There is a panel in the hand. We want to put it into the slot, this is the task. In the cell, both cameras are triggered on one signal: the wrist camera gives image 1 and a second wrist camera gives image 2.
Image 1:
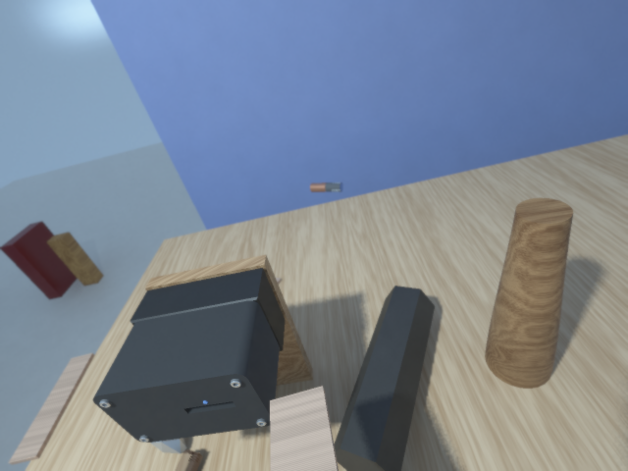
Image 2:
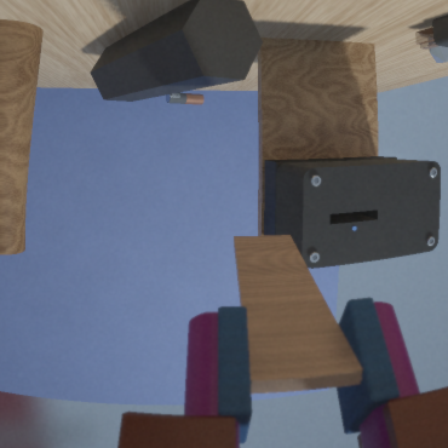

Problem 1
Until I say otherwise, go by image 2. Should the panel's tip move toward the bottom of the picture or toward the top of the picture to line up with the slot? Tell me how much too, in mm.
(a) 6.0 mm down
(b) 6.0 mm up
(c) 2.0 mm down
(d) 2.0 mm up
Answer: b
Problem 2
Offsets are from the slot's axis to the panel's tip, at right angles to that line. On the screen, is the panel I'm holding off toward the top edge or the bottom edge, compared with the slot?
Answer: bottom
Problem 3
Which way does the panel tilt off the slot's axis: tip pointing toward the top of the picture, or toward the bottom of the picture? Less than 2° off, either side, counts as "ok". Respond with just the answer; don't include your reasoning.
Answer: up
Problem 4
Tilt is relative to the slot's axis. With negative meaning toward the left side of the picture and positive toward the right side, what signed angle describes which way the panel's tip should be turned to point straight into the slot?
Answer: -8°
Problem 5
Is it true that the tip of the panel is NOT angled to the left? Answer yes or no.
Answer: yes
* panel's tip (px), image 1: [297, 395]
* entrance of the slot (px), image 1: [209, 407]
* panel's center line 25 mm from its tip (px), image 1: [303, 457]
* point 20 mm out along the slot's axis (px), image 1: [198, 456]
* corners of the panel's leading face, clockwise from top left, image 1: [269, 400], [322, 385], [324, 391], [272, 406]
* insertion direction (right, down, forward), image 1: [-0.01, -0.56, 0.83]
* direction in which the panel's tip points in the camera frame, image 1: [-0.12, -0.45, 0.88]
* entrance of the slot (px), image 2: [354, 217]
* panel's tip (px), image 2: [262, 240]
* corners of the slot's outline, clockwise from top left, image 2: [330, 214], [377, 209], [377, 219], [329, 224]
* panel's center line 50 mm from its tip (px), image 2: [278, 292]
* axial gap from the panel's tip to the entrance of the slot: 4.1 mm
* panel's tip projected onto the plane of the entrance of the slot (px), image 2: [259, 237]
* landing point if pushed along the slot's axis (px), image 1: [297, 386]
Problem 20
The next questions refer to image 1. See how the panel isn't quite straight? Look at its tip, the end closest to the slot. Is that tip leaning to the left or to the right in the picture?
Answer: Left
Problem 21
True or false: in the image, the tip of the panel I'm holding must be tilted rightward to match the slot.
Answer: True
